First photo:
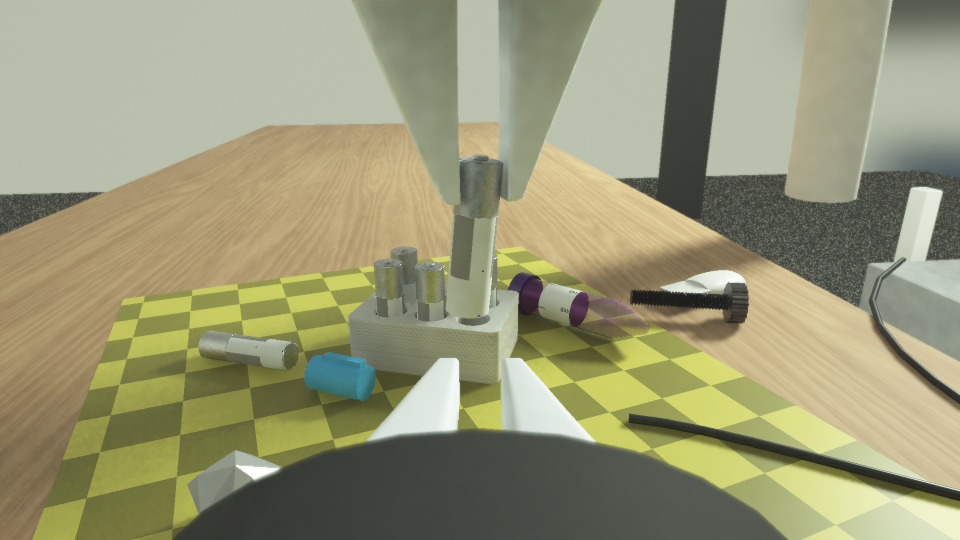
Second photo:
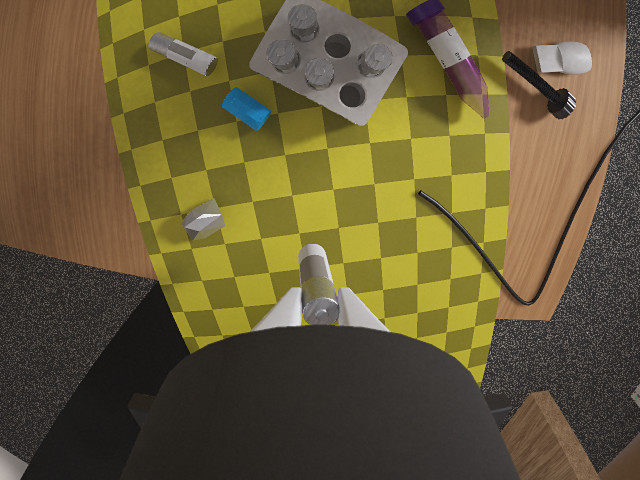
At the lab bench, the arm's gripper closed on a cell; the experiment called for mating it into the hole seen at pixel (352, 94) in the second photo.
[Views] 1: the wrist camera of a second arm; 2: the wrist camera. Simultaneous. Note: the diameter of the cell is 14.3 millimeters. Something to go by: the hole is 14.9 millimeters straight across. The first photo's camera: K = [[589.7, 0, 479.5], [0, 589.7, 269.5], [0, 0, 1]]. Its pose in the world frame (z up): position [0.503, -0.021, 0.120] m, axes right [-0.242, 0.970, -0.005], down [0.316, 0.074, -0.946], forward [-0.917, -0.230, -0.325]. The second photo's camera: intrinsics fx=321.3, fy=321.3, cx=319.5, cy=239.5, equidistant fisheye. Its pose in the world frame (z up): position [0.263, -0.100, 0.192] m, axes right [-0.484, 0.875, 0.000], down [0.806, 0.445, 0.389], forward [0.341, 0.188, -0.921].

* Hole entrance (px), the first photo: (473, 318)
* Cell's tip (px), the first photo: (467, 310)
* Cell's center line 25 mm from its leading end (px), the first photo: (473, 238)
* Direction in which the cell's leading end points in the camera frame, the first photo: [-0.09, 0.95, 0.31]
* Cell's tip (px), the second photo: (312, 256)
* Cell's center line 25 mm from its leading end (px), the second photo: (316, 280)
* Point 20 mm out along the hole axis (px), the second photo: (356, 93)
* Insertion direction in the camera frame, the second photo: [0.00, -0.39, 0.92]
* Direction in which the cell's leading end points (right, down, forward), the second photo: [-0.09, -0.39, 0.91]
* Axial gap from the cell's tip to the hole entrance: 40.1 mm
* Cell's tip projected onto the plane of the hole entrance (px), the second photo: (313, 228)
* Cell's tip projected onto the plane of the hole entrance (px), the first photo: (468, 415)
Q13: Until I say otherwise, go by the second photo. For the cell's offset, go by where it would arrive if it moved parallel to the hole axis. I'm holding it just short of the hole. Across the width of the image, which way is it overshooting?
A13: To the left.
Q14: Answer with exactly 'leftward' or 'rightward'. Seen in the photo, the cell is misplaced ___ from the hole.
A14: leftward
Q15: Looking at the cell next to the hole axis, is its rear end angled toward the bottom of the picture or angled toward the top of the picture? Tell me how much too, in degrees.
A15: 0 deg
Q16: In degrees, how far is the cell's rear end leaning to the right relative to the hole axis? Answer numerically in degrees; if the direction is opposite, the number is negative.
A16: 5
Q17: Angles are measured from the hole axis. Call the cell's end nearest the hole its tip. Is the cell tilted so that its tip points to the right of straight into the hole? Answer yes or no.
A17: no
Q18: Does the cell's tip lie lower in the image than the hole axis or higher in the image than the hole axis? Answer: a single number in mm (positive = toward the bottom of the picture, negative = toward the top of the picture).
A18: 82.1
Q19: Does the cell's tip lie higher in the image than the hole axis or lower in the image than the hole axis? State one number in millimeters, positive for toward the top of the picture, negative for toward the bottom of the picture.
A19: -82.1
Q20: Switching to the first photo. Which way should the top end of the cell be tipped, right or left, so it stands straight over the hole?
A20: It should be tipped left.
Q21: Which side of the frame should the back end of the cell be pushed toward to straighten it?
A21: Left
